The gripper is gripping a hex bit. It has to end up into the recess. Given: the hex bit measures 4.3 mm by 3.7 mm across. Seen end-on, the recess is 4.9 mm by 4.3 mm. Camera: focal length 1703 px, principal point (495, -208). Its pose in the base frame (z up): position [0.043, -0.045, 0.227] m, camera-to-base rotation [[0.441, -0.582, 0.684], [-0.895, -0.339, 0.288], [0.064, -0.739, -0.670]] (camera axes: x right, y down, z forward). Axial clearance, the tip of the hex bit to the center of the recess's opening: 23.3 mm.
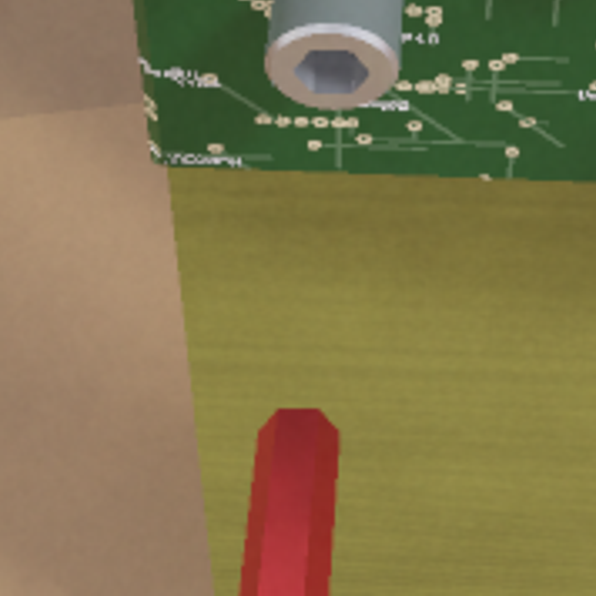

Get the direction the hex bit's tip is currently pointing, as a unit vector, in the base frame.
[0.88, 0.44, -0.18]

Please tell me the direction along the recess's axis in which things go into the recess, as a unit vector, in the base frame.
[0.90, 0.44, 0.00]

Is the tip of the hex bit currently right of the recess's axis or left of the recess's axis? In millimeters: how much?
0 mm

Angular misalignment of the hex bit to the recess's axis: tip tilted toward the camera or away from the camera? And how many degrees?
away, 10°

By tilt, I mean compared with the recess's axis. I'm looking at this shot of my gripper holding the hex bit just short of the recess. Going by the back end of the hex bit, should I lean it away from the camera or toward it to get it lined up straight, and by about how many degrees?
Away from the camera, 10°

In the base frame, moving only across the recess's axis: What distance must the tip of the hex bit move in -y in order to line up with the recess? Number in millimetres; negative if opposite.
0

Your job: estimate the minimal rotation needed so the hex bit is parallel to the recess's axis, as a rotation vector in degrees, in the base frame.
[4, -9, 0]
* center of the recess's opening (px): (331, 72)
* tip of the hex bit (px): (299, 428)
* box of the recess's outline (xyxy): [294, 49, 368, 94]
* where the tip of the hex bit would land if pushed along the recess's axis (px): (331, 72)
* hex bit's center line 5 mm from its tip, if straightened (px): (291, 523)
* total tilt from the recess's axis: 10°
